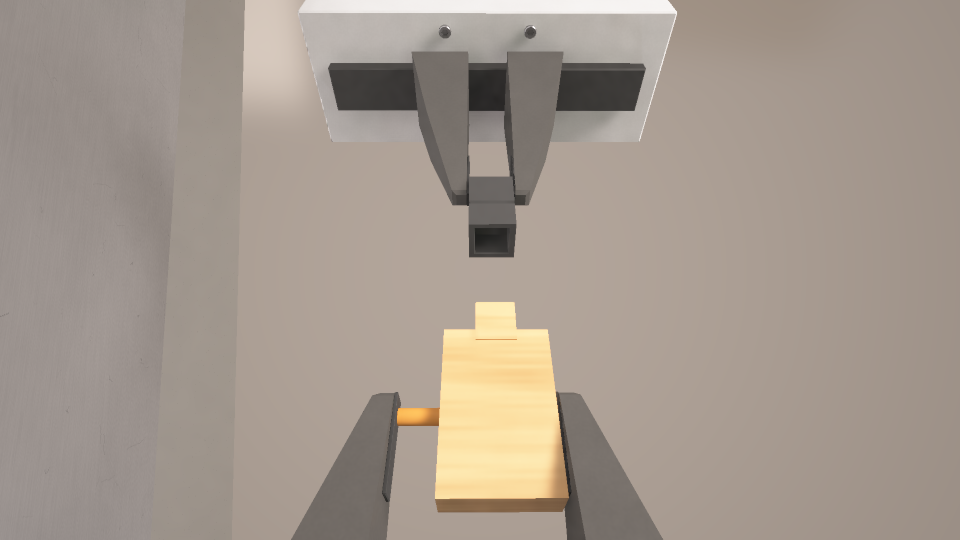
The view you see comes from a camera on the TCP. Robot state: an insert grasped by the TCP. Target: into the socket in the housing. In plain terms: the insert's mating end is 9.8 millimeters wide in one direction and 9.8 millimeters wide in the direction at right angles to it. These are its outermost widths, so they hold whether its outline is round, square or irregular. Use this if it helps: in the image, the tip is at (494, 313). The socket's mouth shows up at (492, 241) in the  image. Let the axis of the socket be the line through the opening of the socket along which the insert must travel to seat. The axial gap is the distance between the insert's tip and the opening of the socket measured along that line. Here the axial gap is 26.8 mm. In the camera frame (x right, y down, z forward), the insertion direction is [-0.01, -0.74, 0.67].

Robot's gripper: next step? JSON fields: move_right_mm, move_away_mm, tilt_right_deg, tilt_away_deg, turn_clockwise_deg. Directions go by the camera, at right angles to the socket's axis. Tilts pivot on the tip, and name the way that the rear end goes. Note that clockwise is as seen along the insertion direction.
{"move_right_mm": 0.0, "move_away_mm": 0.0, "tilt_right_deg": 0, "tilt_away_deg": 0, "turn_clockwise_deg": 0}
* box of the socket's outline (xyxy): [475, 229, 509, 253]
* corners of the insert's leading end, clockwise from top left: (476, 302), (513, 301), (511, 323), (476, 323)
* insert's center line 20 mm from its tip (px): (496, 382)
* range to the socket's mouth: 14.0 cm
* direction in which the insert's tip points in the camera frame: [-0.01, -0.74, 0.67]
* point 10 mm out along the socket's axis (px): (492, 266)
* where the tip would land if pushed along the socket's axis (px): (492, 241)
